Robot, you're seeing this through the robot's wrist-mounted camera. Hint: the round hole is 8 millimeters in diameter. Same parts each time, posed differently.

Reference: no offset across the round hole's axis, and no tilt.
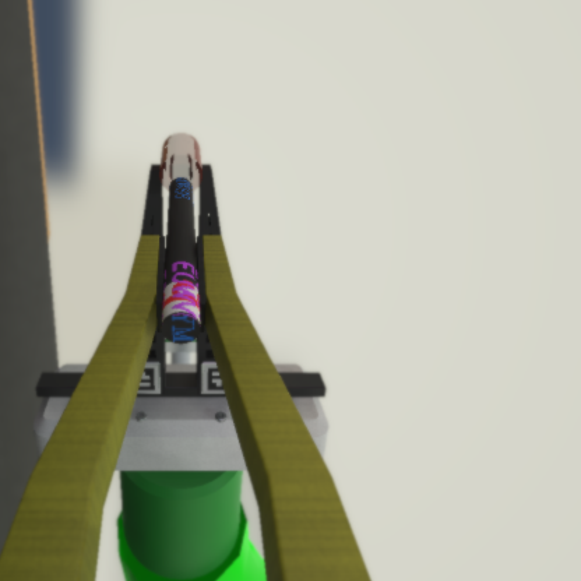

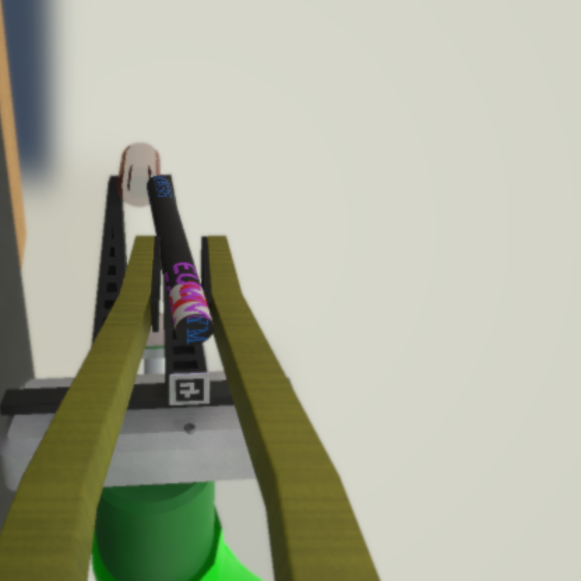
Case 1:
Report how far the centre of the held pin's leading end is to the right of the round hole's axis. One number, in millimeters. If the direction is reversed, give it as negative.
6
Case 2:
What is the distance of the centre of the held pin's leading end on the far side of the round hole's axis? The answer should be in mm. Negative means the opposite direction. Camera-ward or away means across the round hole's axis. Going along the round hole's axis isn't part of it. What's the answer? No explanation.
-3
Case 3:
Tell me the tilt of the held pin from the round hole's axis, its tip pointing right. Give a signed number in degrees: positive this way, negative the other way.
-5.8
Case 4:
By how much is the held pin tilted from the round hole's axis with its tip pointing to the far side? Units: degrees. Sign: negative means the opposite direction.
-0.6
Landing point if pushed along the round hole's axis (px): (158, 179)
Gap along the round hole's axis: 5 mm

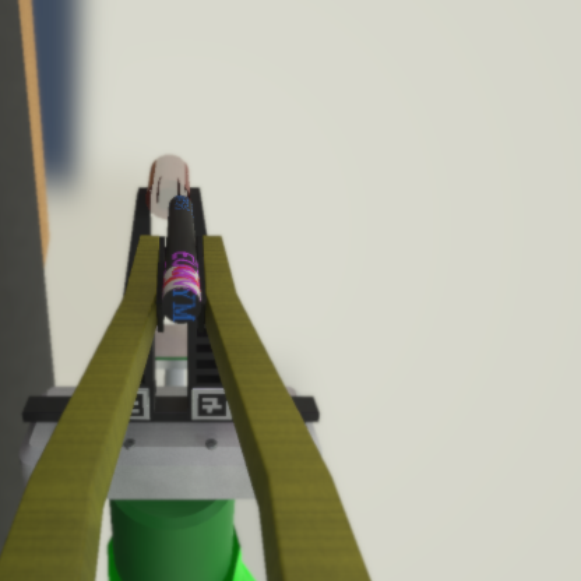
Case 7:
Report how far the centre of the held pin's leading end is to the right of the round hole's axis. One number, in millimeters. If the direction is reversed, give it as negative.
4
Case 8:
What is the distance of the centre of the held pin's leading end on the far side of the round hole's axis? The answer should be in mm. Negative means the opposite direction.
1
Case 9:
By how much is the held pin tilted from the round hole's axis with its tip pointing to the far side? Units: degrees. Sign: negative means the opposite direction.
9.7
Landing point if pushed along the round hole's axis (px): (180, 202)
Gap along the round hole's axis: 3 mm

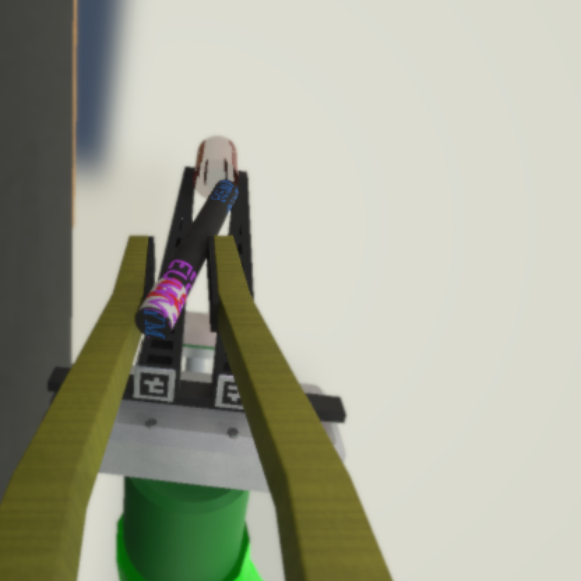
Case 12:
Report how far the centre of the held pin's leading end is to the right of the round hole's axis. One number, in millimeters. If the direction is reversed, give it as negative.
4
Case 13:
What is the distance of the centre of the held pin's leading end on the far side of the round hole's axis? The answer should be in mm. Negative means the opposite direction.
1
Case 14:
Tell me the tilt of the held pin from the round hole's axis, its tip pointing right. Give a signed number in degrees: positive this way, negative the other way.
12.8
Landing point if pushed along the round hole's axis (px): (226, 184)
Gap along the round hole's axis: 5 mm

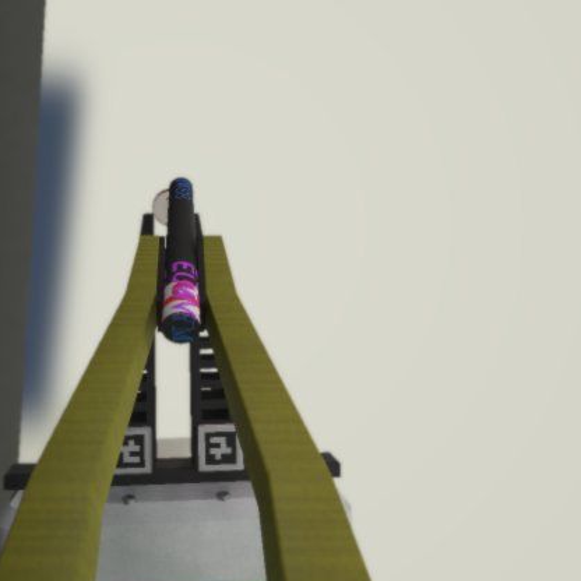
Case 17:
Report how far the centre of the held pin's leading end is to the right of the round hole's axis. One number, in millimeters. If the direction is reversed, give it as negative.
2
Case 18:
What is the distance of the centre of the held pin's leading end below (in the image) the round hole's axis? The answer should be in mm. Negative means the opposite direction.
-6
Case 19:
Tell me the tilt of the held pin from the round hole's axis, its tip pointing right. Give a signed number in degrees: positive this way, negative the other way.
2.4
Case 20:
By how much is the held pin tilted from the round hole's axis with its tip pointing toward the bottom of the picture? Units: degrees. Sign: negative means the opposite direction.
-28.3
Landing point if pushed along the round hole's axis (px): (177, 192)
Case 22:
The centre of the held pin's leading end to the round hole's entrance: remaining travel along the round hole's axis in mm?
Hard to tell from nearly end-on: roughly 22 to 41 mm. A side view would help.

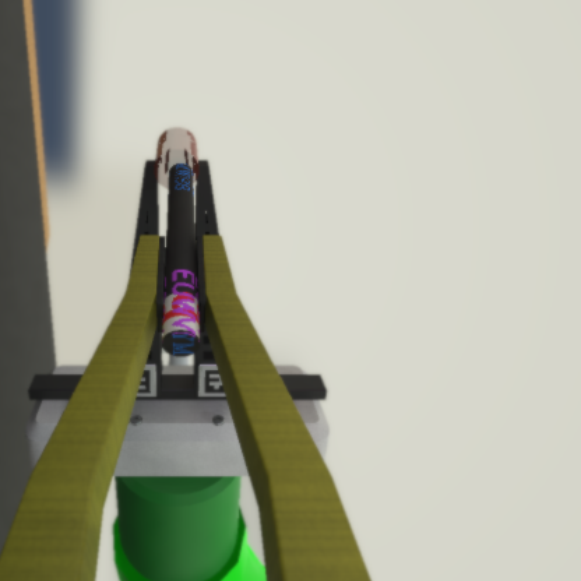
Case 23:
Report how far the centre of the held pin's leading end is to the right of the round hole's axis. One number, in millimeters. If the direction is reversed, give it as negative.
1
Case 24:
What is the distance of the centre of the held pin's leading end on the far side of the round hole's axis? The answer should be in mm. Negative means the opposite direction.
-2
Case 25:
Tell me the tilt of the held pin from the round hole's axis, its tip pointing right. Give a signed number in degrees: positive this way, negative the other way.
-0.1
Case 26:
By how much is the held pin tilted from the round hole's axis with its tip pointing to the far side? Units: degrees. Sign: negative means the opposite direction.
-8.5
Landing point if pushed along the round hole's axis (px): (180, 165)
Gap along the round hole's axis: 7 mm
